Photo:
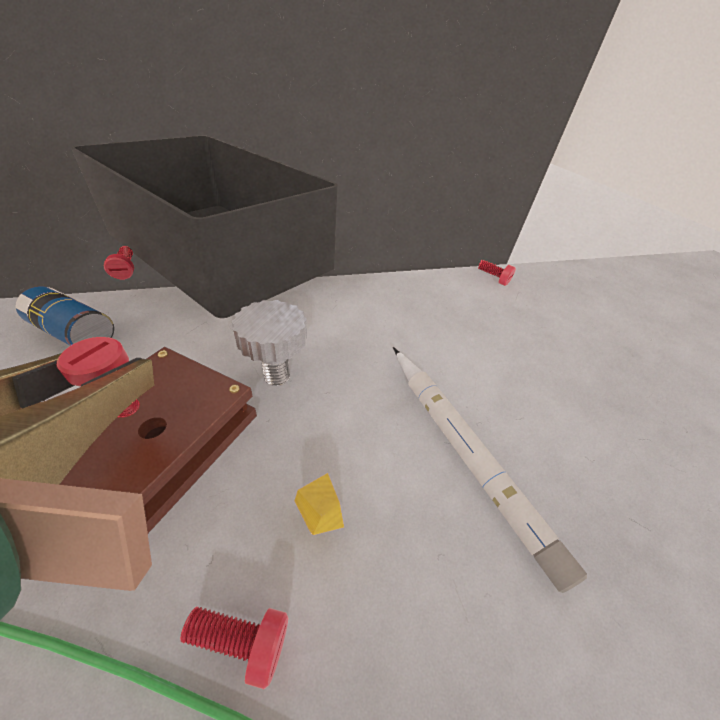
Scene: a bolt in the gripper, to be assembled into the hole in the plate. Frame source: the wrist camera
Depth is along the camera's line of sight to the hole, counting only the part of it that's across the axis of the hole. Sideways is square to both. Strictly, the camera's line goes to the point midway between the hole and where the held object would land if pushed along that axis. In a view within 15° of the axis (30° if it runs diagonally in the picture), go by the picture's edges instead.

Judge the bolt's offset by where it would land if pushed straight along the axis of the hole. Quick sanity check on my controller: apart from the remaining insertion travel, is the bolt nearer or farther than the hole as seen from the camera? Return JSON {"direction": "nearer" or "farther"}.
{"direction": "farther"}
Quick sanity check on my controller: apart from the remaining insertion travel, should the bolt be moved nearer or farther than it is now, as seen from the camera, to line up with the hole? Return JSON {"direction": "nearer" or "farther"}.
{"direction": "nearer"}
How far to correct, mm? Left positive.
-4.1 mm
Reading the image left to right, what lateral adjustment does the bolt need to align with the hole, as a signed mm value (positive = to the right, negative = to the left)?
+4.1 mm
